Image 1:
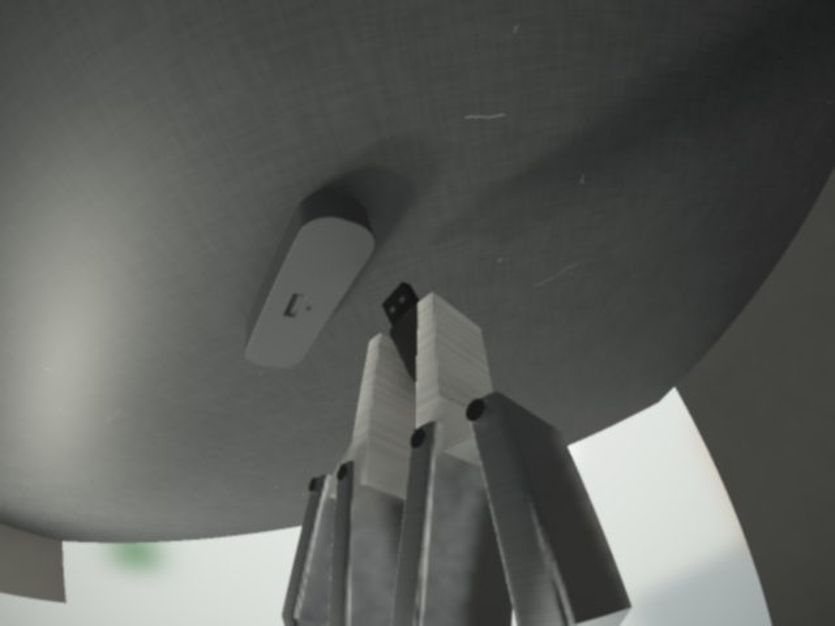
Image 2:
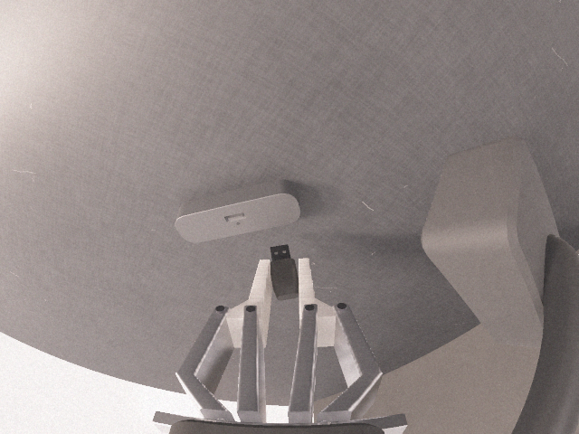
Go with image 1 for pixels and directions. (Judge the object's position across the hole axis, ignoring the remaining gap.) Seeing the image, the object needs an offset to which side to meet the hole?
The left
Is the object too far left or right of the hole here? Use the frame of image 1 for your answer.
right
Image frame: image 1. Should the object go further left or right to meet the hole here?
left
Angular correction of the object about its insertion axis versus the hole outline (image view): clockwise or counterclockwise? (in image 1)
counterclockwise
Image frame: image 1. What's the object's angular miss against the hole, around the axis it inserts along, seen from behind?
9 degrees clockwise
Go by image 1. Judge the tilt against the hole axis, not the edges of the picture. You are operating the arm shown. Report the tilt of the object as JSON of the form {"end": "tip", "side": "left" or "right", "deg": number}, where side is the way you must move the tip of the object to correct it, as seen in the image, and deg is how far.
{"end": "tip", "side": "right", "deg": 9}
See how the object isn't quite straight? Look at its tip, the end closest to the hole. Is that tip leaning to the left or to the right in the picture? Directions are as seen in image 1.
Left
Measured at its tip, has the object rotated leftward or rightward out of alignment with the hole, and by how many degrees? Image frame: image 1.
Leftward, 9°
